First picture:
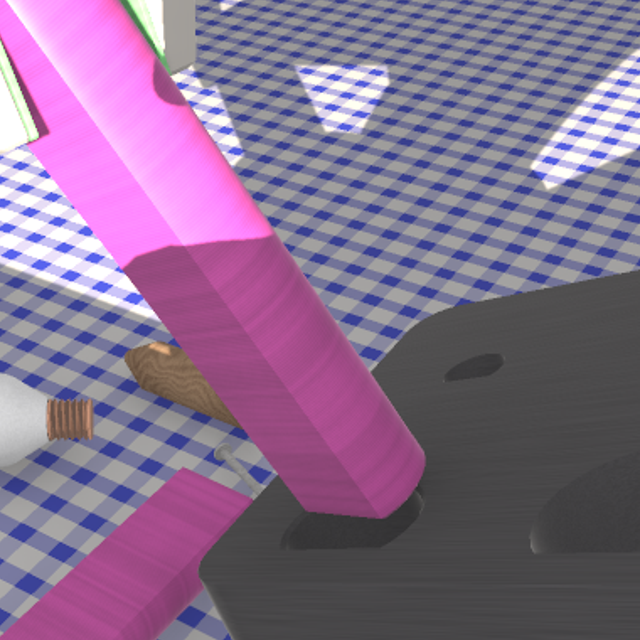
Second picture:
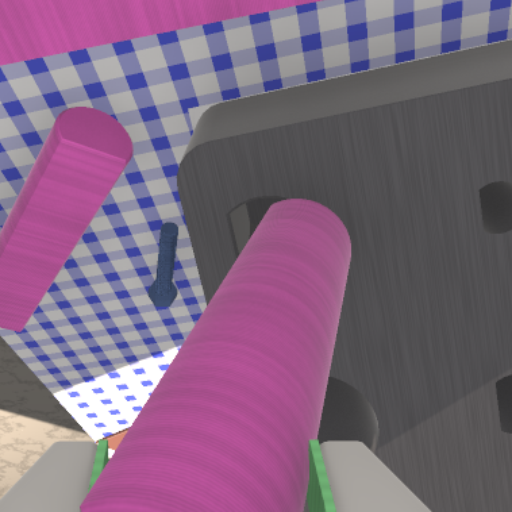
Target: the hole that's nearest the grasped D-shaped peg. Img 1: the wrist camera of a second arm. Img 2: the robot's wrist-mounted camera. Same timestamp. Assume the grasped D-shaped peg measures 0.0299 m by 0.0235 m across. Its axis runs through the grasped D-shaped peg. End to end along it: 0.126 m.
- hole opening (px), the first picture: [350, 521]
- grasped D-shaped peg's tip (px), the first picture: [366, 490]
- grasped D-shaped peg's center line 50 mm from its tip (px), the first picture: [242, 318]
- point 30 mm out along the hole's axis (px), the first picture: [298, 403]
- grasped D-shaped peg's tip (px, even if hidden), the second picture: [299, 246]
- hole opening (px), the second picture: [269, 249]
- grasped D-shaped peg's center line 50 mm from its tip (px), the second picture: [268, 323]
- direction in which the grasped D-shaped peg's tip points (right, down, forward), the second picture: [0.28, -0.26, 0.93]
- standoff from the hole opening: 2.0 mm
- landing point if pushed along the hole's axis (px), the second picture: [298, 244]
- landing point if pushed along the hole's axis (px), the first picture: [369, 498]
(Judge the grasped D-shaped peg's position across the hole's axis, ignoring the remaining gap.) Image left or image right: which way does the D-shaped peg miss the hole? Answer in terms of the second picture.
Image right
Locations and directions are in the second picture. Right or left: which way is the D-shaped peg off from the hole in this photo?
It's off to the right.
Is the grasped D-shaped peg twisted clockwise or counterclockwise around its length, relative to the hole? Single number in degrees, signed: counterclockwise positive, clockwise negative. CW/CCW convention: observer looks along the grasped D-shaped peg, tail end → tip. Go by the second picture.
-13.2
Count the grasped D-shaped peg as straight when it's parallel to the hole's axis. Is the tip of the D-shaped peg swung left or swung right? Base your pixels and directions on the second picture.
It's swung right.
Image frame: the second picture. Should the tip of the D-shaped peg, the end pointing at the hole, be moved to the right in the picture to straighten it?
No
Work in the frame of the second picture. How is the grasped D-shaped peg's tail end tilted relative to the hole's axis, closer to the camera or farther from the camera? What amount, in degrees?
closer, 3.5°
